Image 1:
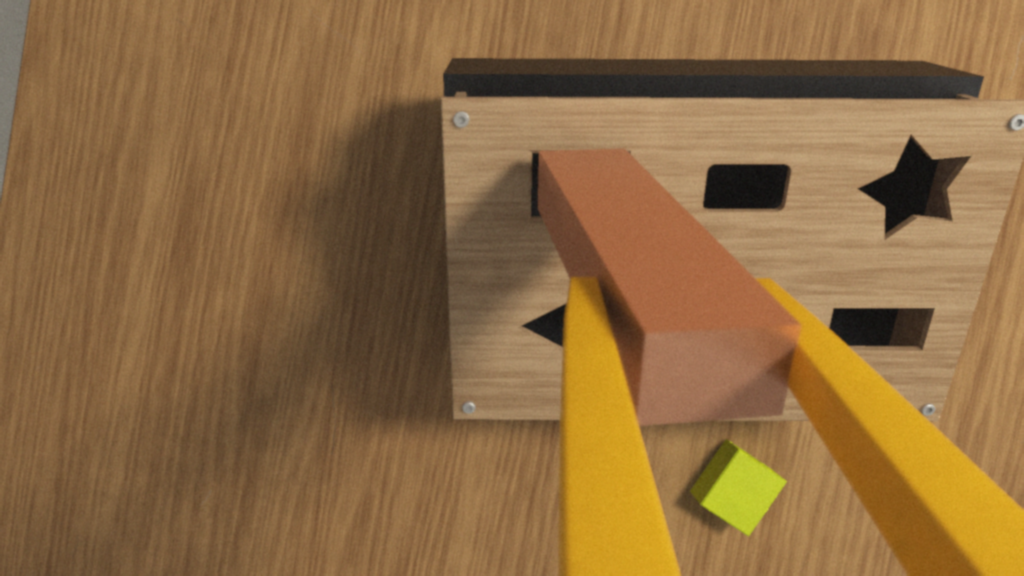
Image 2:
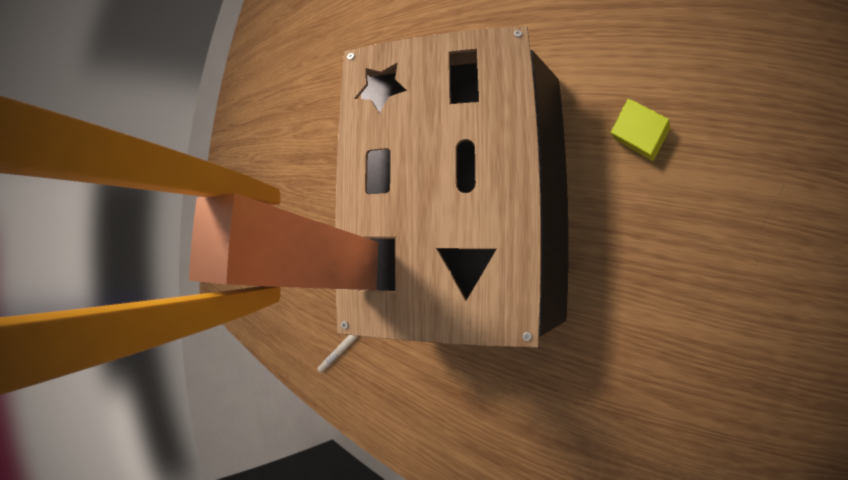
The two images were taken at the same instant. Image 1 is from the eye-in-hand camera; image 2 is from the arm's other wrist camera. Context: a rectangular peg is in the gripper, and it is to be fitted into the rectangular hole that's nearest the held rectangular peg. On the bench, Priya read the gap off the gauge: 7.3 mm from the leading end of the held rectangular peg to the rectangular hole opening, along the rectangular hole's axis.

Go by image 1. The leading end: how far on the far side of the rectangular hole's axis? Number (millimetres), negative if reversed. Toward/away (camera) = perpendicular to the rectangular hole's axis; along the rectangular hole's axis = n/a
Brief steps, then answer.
Image 1: leading end at (580,178), rectangular hole at (578,187)
Image 2: leading end at (362,265), rectangular hole at (377,264)
Let g be the gap along the axis, d the offset away from image 1's camera, and s the offset to the right in image 1
s ≈ 1.4 mm
In image 1 it looks -2.0 mm out along the axis: 0.31 g + 0.95 d - 0.01 s = -2.0
In image 2 it looks 7.2 mm out along the axis: 0.41 g - 0.9 d + 0.17 s = 7.2
Solving: g = 7.2 mm, d = -4.4 mm
Final answer: -4.4
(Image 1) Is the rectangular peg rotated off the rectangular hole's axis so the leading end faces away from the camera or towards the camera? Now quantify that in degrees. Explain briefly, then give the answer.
If it were straight, the rectangular peg would be seen about 17° from end-on
It's seen about 21° from end-on
Its tail end leans 21 - 17 = 4° away from the camera, so its leading end points towards the camera
Final answer: 4° towards
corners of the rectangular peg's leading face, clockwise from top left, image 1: (539,150), (624,148), (620,205), (537,208)
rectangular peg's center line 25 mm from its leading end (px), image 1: (602,210)
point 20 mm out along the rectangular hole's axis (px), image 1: (584,210)
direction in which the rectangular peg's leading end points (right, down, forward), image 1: [-0.12, -0.44, 0.89]
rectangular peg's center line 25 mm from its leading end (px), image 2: (337,261)
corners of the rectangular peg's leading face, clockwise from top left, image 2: (349,242), (378,242), (376,289), (346,288)
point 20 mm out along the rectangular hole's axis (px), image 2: (359,266)
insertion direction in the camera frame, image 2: [0.27, 0.00, 0.96]
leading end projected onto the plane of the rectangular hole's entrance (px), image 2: (368,264)
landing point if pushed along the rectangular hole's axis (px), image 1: (578,171)
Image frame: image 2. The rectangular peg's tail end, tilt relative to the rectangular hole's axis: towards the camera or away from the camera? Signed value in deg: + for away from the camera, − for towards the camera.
-2
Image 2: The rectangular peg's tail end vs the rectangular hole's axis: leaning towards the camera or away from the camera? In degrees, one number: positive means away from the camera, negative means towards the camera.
-2
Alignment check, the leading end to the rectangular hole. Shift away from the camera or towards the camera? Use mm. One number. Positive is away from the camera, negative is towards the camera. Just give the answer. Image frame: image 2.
-4.7
